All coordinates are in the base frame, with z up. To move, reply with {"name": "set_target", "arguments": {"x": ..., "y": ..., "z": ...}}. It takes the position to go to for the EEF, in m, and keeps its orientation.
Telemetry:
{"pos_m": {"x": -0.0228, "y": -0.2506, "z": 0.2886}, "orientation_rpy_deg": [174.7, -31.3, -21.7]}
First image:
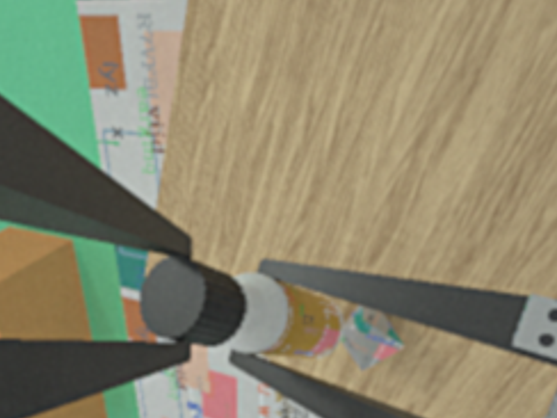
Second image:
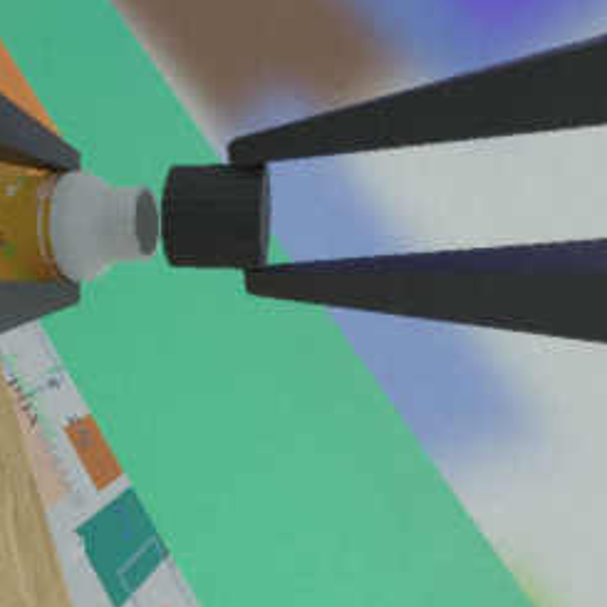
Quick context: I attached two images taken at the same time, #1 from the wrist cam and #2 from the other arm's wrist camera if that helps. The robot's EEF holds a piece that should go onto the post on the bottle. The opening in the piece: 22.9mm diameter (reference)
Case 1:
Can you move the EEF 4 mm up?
{"name": "set_target", "arguments": {"x": -0.0228, "y": -0.2506, "z": 0.2926}}
